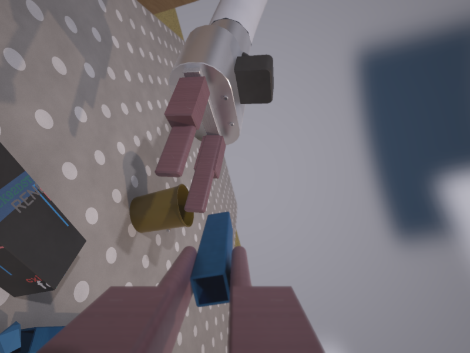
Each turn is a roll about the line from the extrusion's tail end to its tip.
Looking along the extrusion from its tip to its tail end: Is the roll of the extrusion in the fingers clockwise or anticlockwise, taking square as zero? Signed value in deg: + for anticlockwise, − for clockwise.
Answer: -10

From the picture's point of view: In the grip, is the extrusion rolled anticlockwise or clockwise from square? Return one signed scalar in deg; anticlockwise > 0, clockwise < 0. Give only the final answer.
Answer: 10
